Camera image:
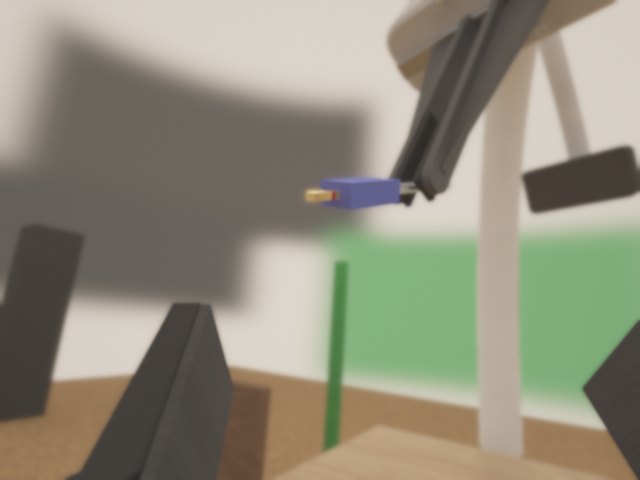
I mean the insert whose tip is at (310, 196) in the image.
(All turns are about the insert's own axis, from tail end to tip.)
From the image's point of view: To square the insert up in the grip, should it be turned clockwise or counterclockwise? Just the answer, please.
Counterclockwise

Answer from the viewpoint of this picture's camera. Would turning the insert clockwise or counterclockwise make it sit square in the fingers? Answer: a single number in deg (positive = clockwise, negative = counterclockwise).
-18
